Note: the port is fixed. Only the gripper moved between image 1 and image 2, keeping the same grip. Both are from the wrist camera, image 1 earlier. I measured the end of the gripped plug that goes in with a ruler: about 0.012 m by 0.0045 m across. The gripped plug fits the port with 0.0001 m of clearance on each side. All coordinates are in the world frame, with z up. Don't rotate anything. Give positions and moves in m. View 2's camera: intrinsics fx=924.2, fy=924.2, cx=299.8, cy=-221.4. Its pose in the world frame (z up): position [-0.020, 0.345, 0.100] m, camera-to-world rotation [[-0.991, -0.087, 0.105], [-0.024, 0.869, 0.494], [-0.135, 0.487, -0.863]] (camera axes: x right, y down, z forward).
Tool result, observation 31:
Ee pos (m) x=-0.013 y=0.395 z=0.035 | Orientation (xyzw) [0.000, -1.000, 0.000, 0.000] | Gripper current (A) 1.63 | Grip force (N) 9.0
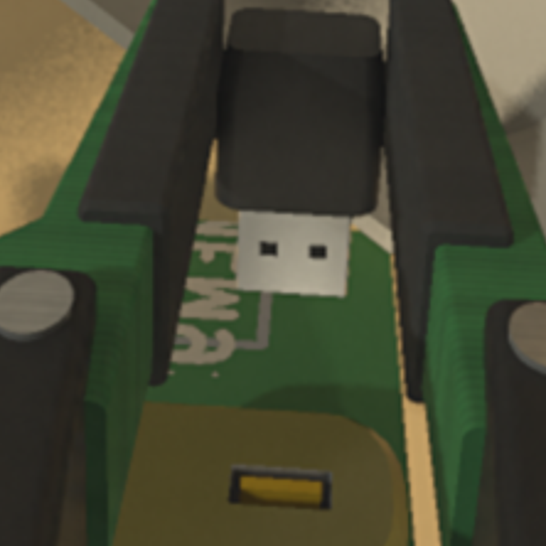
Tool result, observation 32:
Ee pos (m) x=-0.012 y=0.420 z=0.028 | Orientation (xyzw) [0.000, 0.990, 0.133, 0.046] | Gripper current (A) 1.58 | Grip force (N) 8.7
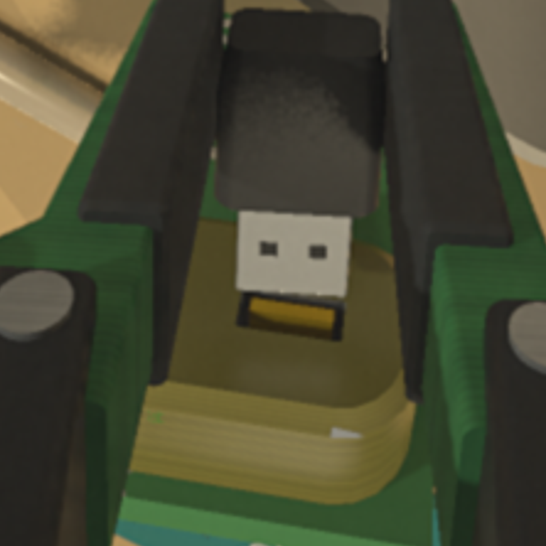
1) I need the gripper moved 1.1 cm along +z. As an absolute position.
x=-0.012 y=0.420 z=0.039
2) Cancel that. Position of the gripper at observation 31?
x=-0.013 y=0.395 z=0.035
